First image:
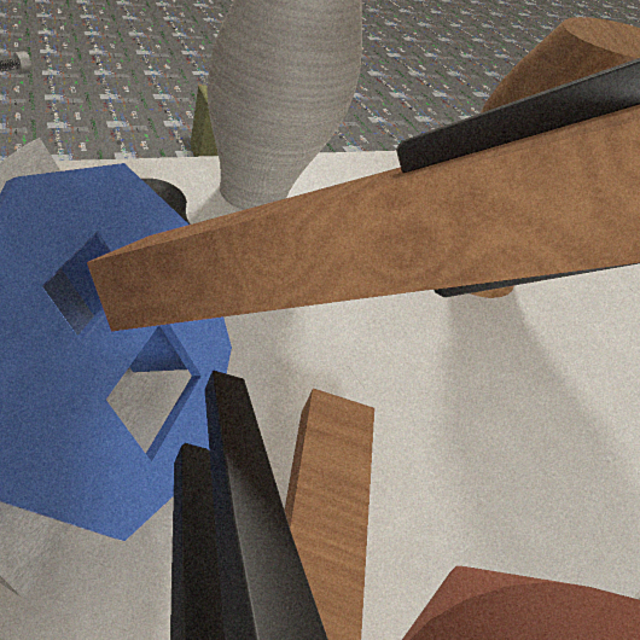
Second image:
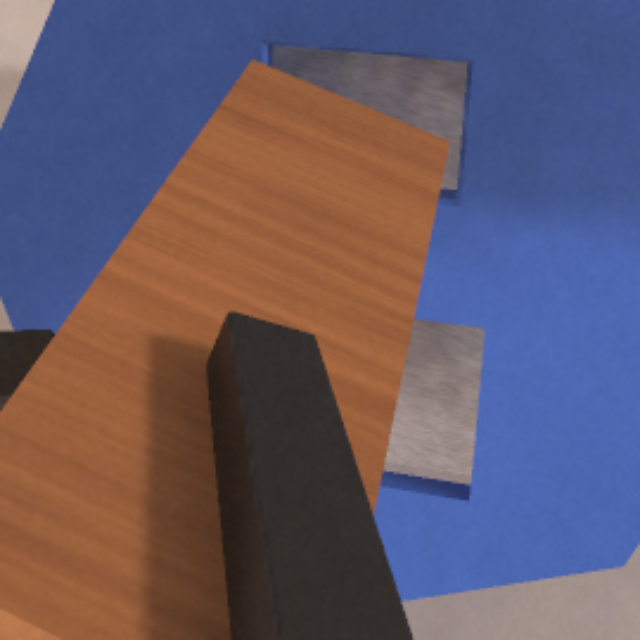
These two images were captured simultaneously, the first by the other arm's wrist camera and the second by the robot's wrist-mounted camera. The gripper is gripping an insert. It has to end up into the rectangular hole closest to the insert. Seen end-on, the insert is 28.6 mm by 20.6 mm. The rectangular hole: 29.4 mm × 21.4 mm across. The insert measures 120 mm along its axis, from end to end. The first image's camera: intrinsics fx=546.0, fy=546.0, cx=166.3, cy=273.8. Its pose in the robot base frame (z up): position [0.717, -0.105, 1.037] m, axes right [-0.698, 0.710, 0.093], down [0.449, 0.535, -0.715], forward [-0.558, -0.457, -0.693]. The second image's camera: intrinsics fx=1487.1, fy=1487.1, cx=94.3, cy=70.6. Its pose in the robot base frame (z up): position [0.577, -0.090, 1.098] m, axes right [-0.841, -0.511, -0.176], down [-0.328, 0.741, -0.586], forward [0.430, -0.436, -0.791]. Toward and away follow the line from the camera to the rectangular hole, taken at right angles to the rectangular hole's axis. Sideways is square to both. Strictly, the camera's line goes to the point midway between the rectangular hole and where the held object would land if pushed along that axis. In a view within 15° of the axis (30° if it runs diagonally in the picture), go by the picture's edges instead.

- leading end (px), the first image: (131, 280)
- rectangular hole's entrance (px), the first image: (90, 285)
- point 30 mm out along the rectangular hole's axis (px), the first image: (159, 271)
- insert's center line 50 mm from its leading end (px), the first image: (281, 249)
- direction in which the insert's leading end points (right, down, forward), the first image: [-0.76, 0.16, 0.63]
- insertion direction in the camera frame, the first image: [-0.75, 0.15, 0.64]
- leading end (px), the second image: (322, 165)
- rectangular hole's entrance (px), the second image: (361, 123)
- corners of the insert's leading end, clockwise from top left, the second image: (252, 59), (450, 141), (391, 269), (202, 187)
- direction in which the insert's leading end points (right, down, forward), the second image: [0.28, -0.27, 0.92]
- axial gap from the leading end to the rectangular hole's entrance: 20.6 mm
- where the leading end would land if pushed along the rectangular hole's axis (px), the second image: (343, 120)
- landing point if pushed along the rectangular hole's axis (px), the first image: (85, 290)
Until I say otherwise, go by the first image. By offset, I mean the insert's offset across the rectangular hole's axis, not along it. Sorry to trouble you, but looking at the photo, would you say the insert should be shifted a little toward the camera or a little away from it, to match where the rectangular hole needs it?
away
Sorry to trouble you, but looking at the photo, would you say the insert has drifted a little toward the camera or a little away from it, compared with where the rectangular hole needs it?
toward
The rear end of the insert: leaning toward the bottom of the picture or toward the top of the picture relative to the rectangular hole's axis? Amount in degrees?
0 deg
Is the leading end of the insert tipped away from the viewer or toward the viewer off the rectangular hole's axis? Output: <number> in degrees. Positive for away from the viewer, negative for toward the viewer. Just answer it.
-1
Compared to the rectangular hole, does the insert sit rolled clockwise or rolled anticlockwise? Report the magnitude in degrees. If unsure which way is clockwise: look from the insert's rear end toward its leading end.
clockwise, 18 deg
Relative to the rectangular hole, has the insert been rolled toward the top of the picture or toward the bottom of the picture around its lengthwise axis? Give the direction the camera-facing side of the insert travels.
up
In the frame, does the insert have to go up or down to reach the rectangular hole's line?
It has to go up in the frame.
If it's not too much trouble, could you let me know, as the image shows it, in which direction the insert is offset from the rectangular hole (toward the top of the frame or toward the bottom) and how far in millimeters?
Toward the bottom of the frame, 1.2 mm
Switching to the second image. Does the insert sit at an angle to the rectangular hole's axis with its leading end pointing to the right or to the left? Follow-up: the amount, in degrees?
left, 1 deg
